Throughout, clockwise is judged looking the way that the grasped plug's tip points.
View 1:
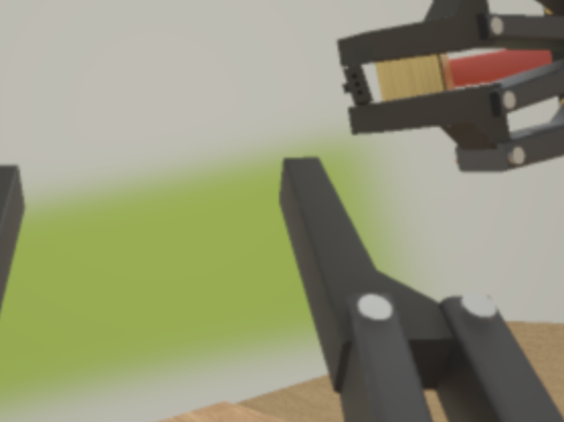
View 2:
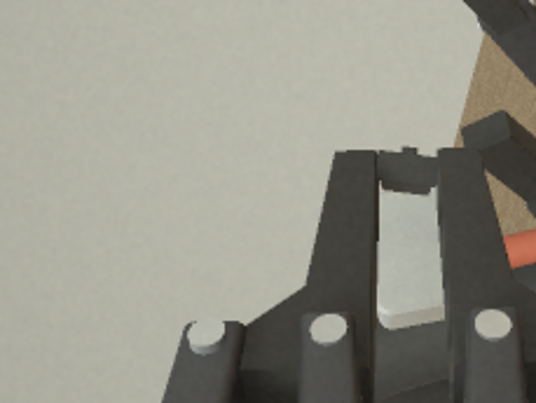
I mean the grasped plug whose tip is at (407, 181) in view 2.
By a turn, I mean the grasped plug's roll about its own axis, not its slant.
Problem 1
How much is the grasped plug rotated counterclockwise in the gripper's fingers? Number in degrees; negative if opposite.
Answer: -8.8

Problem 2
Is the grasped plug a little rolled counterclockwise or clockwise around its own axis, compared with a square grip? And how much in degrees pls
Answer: Clockwise, 8.8°
